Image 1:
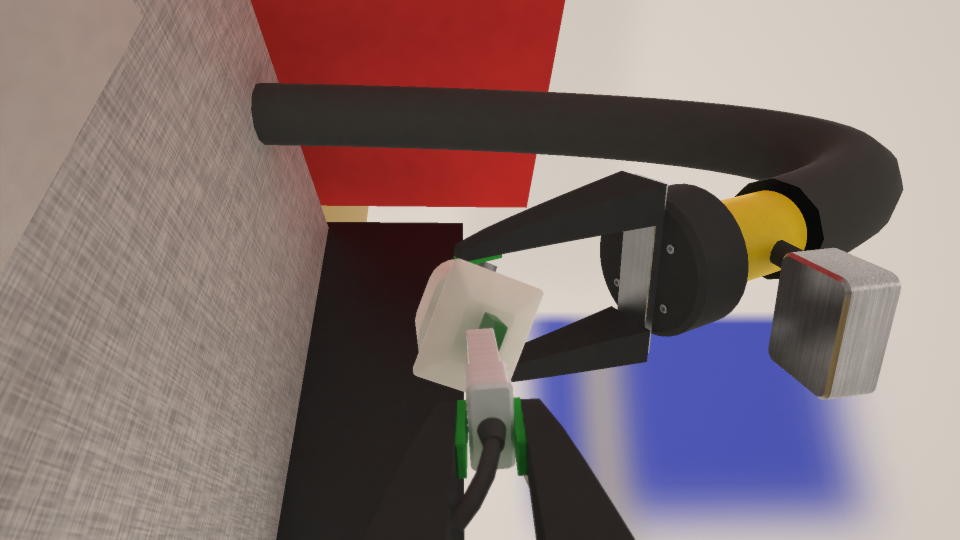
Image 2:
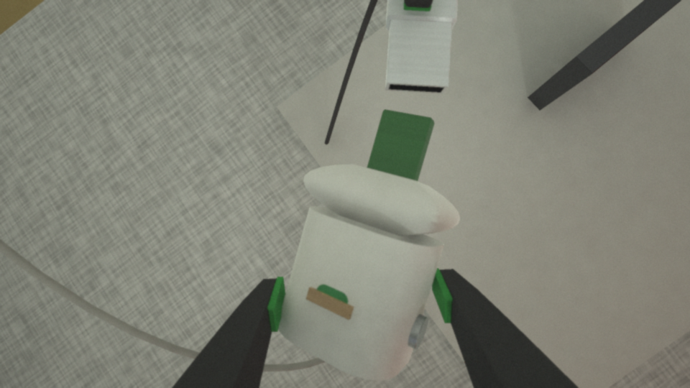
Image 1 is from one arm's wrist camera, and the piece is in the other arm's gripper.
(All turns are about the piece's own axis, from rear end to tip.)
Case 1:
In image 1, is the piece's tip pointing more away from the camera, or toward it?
toward

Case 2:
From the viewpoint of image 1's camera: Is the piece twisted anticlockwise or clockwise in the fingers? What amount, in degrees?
clockwise, 27°
